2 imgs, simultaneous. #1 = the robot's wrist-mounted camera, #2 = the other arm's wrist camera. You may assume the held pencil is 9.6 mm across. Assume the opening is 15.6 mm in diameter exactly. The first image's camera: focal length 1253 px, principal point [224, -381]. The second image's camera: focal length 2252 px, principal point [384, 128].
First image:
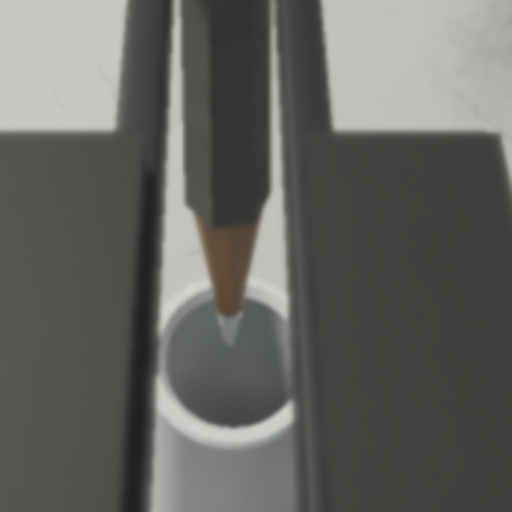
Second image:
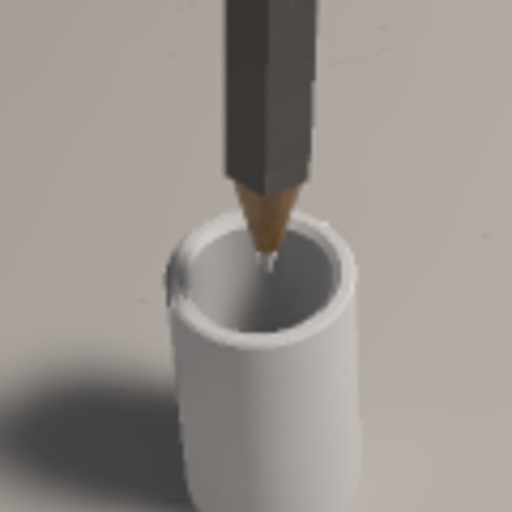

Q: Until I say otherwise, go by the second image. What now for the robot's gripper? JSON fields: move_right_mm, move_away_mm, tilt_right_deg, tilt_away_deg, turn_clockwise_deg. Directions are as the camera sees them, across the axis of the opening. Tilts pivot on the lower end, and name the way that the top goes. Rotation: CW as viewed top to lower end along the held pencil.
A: {"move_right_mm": -0.6, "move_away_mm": 0.5, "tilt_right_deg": -3, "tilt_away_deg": 9, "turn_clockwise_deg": 0}
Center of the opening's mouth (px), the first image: [233, 353]
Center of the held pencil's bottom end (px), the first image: [229, 342]
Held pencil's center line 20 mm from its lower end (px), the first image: [227, 196]
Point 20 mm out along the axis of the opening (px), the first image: [234, 233]
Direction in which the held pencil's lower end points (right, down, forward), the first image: [0.01, 0.96, 0.29]
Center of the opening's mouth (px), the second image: [260, 272]
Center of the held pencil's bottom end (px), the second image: [266, 268]
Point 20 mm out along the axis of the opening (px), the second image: [251, 137]
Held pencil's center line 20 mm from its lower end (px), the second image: [268, 156]
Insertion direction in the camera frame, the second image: [0.01, 0.72, 0.69]
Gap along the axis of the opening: 1 mm
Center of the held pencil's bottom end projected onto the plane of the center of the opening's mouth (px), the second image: [266, 275]
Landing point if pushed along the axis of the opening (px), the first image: [229, 348]
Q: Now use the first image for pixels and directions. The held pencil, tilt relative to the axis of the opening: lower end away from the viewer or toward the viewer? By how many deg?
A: 10 degrees toward
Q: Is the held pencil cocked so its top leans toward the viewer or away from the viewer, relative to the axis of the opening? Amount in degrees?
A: 10 degrees away
